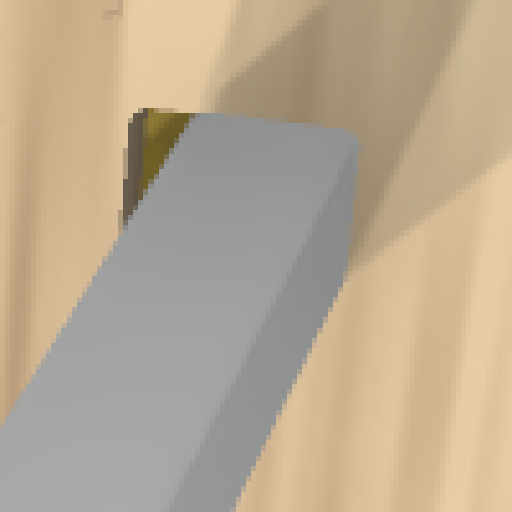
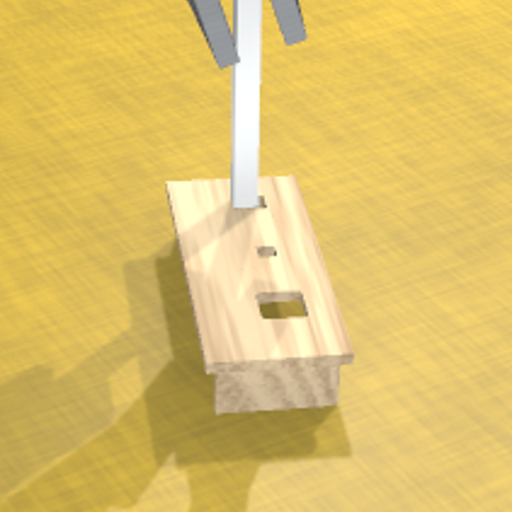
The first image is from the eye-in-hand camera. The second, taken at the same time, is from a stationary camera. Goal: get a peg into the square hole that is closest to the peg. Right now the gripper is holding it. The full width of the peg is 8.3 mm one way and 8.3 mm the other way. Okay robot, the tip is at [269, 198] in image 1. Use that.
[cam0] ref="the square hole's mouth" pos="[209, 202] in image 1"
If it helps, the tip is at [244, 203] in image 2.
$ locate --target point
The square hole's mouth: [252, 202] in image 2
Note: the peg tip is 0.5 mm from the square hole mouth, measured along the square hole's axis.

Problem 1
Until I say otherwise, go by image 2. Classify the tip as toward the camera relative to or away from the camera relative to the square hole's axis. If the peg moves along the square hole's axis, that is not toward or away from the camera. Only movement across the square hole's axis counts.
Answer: Toward
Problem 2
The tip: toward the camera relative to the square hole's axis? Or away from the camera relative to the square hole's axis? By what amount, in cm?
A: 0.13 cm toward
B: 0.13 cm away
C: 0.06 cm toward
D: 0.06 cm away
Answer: A
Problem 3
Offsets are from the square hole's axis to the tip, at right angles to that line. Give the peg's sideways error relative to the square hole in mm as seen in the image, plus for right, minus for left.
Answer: -2.8 mm
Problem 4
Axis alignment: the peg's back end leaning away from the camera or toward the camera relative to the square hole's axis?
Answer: Away
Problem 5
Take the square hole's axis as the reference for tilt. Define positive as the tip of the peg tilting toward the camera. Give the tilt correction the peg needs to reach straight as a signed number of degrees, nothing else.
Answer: -5.7
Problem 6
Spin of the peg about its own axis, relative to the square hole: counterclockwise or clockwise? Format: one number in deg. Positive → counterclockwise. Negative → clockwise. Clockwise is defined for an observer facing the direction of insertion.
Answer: 0.0
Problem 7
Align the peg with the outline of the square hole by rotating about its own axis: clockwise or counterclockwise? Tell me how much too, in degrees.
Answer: 0.0 deg
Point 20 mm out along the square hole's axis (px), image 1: [103, 350]
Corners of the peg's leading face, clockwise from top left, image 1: [191, 106], [363, 129], [345, 287], [180, 263]
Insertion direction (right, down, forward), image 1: [0.36, -0.49, 0.79]
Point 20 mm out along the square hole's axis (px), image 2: [254, 151]
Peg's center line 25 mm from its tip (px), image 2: [245, 135]
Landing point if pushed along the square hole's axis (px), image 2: [244, 204]
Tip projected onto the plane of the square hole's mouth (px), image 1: [271, 194]
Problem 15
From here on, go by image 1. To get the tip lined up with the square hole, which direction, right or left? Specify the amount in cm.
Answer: 0.30 cm left
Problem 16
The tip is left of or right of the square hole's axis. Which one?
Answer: Right
